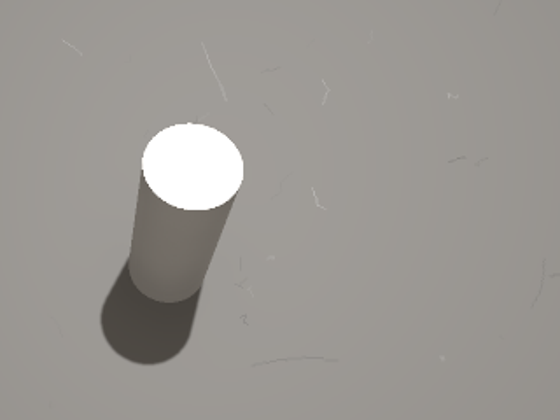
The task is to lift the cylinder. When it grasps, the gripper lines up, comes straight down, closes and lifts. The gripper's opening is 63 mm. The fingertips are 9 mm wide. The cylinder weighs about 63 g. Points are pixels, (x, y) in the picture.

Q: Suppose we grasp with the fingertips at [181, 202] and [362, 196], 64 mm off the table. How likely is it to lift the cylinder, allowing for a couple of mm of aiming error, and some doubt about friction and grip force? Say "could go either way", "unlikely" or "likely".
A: unlikely
